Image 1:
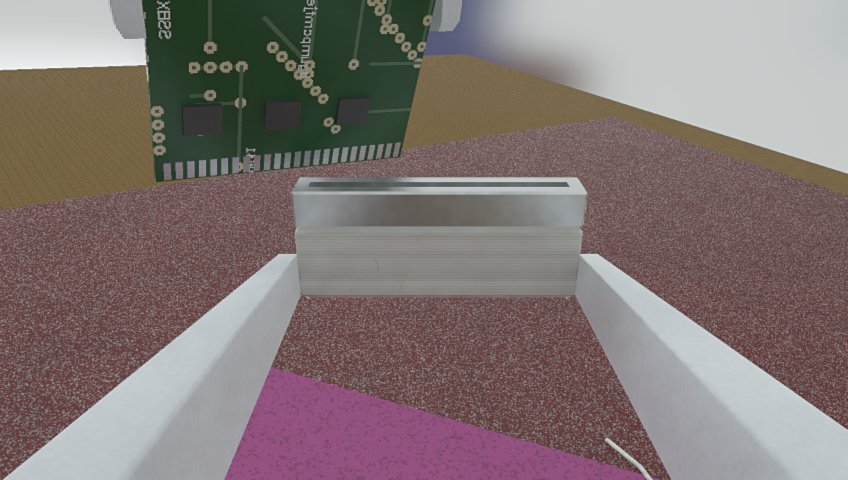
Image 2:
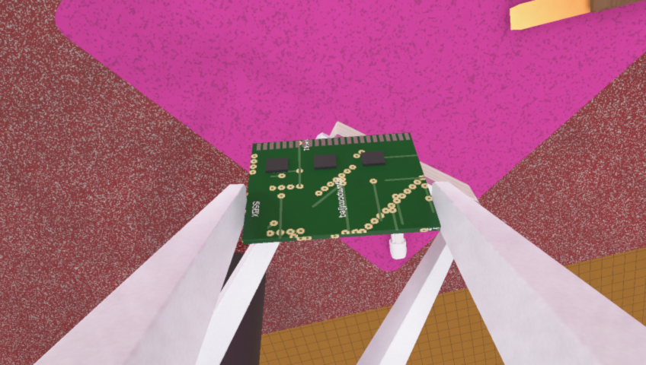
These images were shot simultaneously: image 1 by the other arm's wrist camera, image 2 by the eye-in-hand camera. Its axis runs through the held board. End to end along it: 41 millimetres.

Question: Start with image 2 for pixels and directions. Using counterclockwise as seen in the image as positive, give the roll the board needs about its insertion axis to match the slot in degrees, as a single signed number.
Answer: -29
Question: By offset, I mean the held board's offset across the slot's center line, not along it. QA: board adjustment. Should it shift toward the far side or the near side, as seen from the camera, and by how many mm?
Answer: Far side, 20.8 mm
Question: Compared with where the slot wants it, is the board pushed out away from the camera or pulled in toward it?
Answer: Pulled in
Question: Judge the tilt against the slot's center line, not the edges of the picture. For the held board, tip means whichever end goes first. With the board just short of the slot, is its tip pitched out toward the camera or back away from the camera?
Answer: Out toward the camera
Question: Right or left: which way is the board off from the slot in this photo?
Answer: It's off to the left.
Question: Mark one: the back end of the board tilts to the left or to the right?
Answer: right
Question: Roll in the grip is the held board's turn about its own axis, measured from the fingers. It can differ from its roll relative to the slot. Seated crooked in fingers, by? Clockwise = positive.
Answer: -2°
